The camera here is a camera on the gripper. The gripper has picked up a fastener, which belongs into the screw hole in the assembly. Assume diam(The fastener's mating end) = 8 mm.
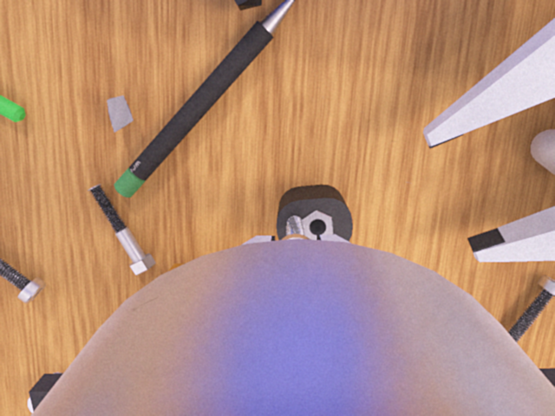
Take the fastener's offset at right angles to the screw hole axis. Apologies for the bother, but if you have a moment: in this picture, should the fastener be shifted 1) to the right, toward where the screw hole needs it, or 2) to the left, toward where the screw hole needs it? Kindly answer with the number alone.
1
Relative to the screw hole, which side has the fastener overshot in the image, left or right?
Left
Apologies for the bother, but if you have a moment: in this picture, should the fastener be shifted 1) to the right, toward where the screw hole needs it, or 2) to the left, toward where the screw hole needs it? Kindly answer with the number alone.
1
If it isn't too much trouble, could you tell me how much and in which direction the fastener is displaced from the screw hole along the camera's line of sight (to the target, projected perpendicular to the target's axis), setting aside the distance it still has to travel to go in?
3.6 mm toward the camera
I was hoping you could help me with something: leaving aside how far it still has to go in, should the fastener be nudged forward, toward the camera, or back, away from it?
back
